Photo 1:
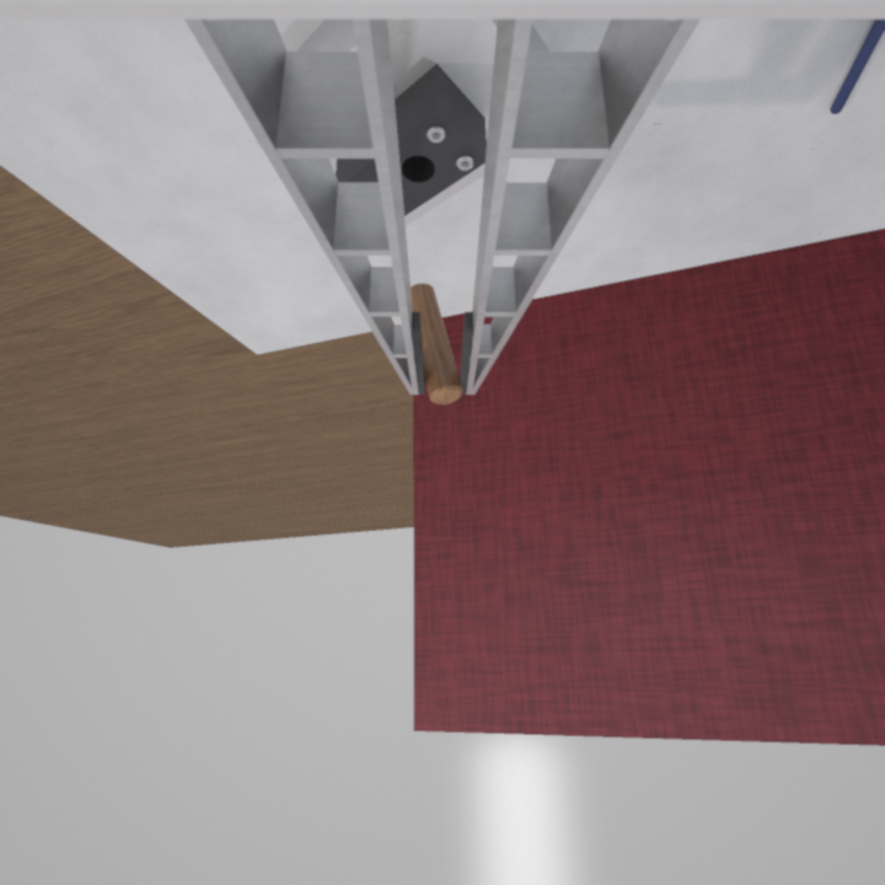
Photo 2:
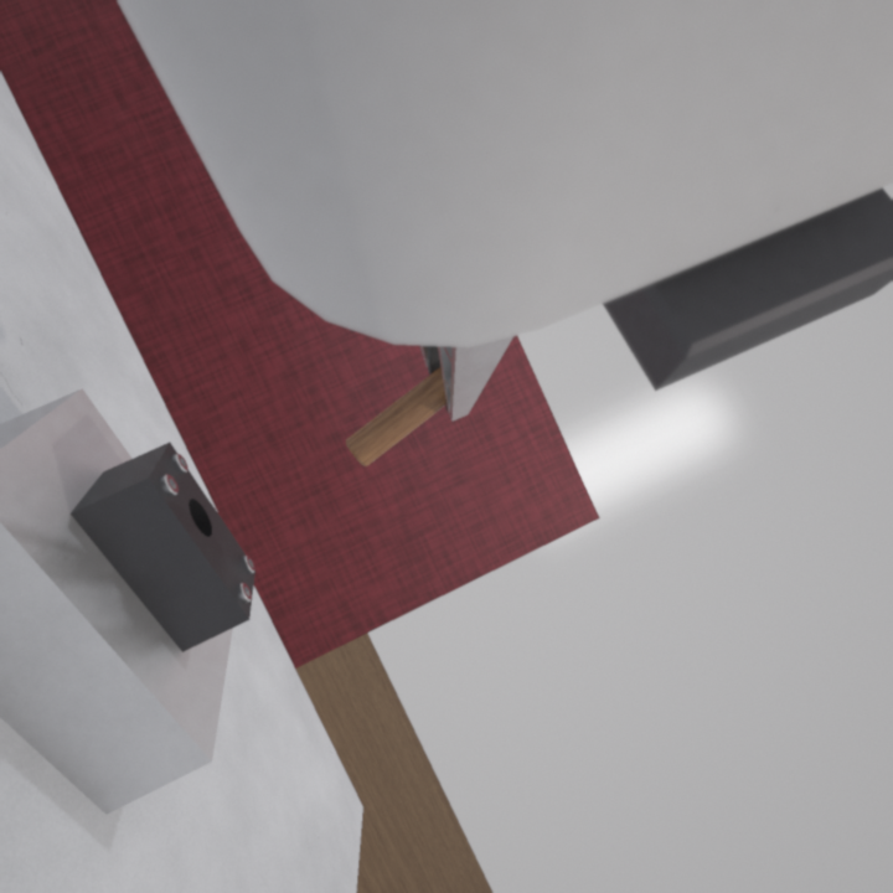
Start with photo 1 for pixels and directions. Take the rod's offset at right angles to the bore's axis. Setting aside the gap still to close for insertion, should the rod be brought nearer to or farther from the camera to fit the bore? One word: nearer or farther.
nearer
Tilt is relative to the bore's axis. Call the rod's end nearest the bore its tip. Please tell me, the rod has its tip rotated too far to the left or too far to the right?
Too far to the left.
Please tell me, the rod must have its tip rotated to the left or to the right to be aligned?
To the right.
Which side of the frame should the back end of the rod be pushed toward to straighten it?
Left
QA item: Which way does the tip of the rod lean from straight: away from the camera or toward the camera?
The tip leans 6° away from the camera.
